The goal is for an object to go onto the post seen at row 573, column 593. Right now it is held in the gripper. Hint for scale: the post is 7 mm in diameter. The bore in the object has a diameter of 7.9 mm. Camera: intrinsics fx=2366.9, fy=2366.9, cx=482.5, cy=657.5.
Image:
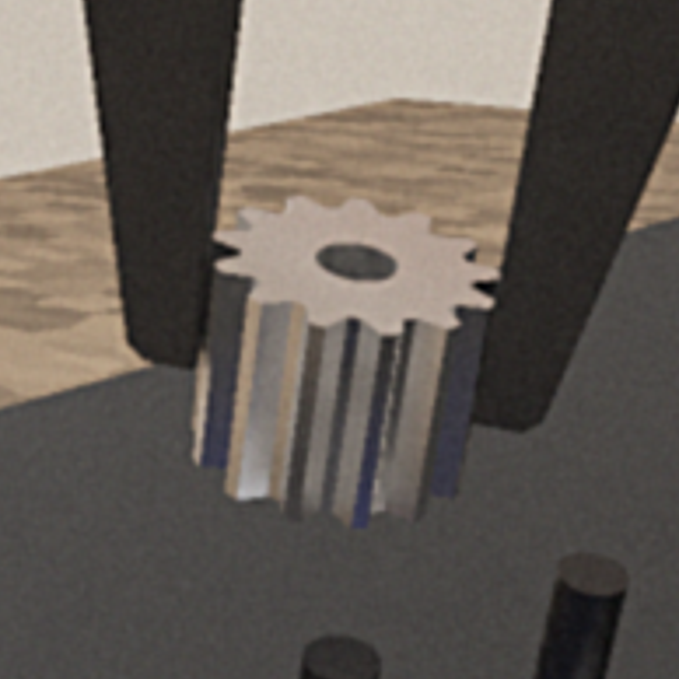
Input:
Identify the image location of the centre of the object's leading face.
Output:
x=328, y=452
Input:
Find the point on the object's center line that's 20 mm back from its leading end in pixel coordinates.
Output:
x=355, y=271
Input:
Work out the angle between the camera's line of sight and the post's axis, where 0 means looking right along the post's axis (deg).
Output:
57°
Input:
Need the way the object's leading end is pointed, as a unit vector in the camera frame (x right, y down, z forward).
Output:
[-0.16, 0.80, 0.58]
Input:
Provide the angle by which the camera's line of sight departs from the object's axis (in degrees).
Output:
59°
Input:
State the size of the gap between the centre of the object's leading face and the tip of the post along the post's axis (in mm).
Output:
0.1 mm
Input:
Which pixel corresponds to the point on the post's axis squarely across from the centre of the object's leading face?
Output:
x=593, y=572
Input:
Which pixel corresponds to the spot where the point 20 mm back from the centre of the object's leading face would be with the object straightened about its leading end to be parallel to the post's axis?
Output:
x=355, y=271
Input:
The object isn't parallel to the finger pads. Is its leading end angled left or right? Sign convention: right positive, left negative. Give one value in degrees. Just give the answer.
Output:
0
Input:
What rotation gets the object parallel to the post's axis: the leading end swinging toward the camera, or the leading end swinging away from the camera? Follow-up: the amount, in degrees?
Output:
0°
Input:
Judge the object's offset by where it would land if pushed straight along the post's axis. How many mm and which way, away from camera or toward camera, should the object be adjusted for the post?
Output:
12.5 mm toward the camera.
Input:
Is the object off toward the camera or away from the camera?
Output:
away from the camera
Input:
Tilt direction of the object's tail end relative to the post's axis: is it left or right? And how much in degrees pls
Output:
0°
